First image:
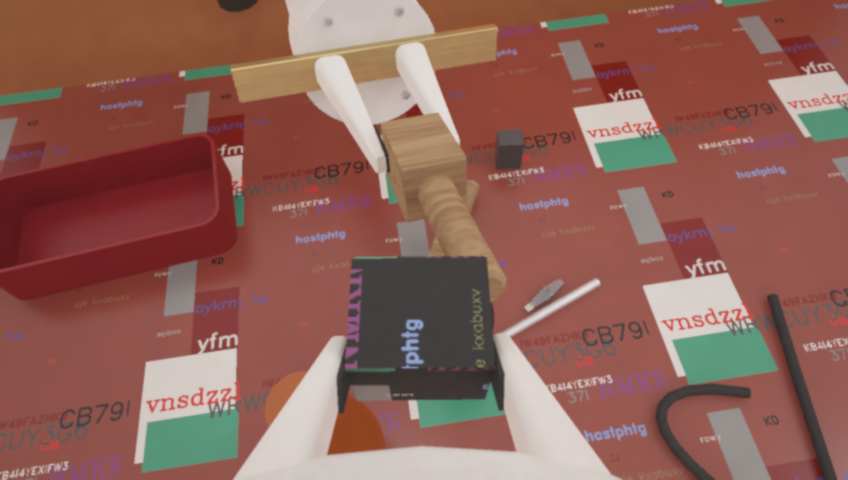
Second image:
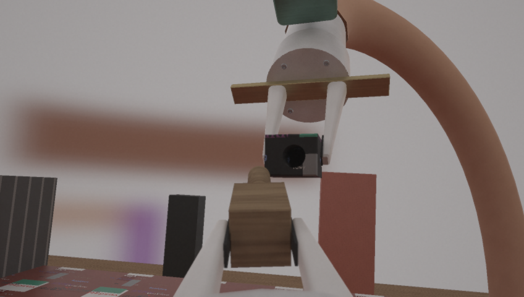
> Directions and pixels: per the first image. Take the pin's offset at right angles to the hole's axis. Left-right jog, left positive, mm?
19.7 mm

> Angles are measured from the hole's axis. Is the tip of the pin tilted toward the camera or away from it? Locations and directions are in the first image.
toward

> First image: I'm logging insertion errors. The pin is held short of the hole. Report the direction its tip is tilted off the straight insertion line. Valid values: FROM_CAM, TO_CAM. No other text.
TO_CAM

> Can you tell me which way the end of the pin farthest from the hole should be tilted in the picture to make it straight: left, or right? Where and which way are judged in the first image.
Right

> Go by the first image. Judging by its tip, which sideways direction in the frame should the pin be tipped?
Left

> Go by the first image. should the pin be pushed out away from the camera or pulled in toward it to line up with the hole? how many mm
pulled in toward the camera, 12.8 mm
